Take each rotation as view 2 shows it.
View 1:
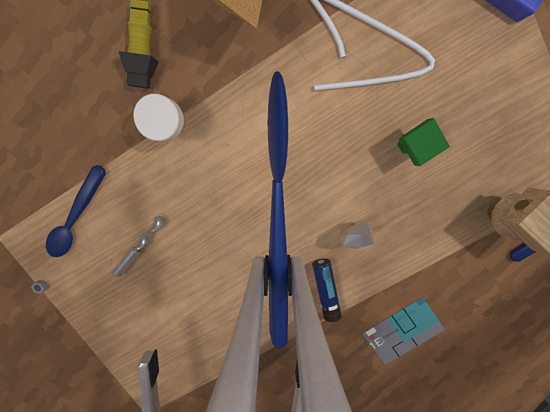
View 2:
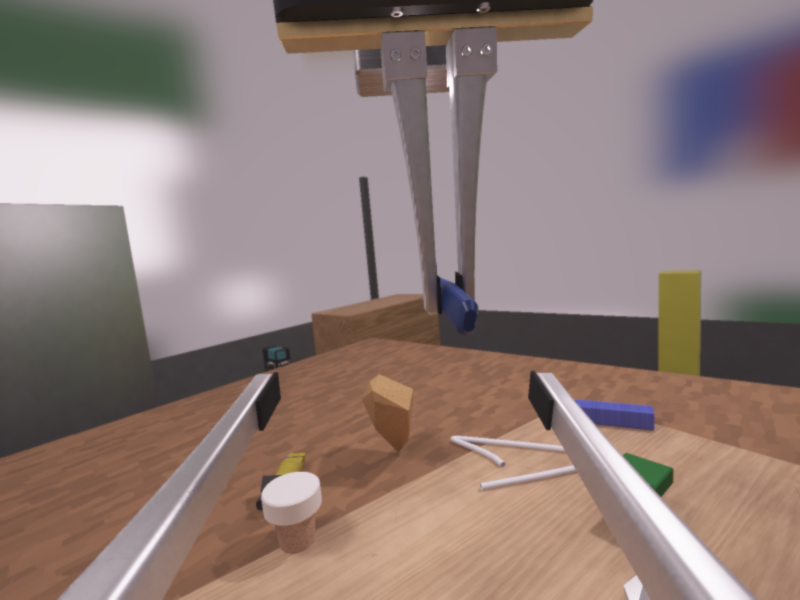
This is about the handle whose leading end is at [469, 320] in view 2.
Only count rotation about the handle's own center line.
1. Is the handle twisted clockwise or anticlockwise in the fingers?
Clockwise
